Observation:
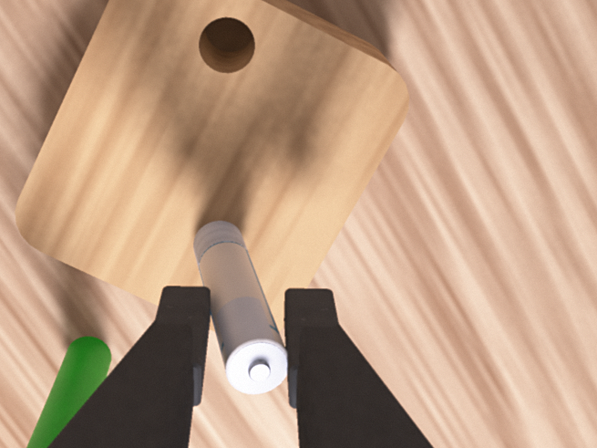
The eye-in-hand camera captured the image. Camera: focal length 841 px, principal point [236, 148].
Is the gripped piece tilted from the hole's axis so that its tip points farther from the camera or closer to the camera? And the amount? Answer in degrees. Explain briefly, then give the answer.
Tip at [217, 242]
30 mm back along its center line: [243, 320]
If it were straight, that would be at [211, 310]
The difference has a component of 8.7 px farther from the camera
At about 5.16 px/mm, that's 8.7 / 5.16 = 1.7 mm
Its tail end leans asin(1.7 / 30) = 3° that way, so its tip points closer to the camera
Final answer: 3 deg closer
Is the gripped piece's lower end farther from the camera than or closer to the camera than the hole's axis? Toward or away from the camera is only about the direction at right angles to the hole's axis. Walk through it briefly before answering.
Tip at [217, 242], hole at [226, 45]
Gap along the axis ≈ 1.1 mm
Pushed straight in, it lands at [218, 240]
Its miss has a component of 194.9 px farther from the camera
Scale that way ≈ 4.73 px/mm
Offset = 194.9 / 4.73 = 41.2 mm
Final answer: Farther
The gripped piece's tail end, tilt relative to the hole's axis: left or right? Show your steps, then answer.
Tip at [217, 242]
30 mm back along its center line: [243, 320]
If it were straight, that would be at [211, 310]
The difference has a component of 32.7 px right
At about 5.71 px/mm, that's 32.7 / 5.71 = 5.7 mm
Its tail end leans asin(5.7 / 30) = 11° that way, so its tip points left
Final answer: Right
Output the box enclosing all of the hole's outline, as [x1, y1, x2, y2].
[198, 17, 255, 73]
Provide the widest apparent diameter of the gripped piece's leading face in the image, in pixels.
48
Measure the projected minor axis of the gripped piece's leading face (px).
42
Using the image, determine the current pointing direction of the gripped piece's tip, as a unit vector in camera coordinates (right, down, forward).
[-0.17, -0.35, 0.92]
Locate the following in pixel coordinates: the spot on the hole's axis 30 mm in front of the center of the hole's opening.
[221, 76]
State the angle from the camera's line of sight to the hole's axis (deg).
10
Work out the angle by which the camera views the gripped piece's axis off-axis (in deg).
29
